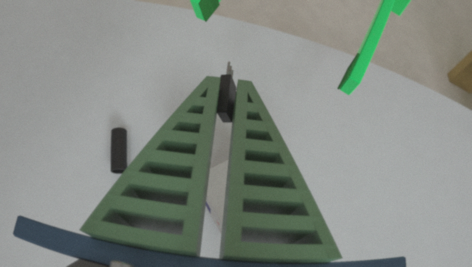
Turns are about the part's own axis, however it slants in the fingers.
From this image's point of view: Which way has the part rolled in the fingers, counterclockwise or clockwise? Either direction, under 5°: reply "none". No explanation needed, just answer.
counterclockwise
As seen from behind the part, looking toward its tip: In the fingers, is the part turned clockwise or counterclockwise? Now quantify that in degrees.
counterclockwise, 16.6°
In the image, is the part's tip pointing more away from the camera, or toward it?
away
